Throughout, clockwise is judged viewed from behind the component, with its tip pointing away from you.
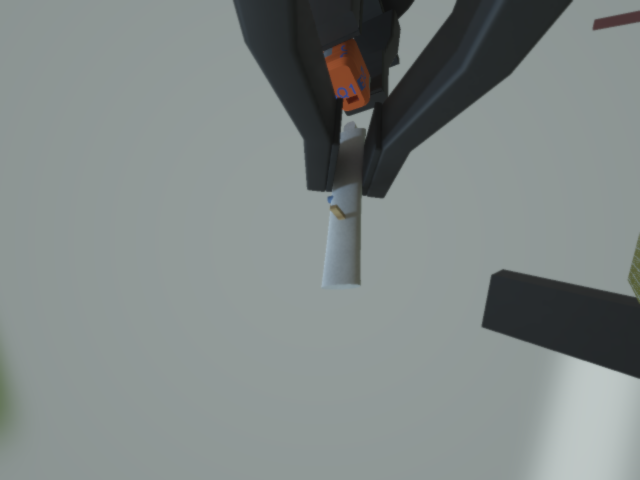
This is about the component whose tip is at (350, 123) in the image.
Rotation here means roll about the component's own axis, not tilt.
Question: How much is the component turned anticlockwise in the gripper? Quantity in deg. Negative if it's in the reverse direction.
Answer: 31
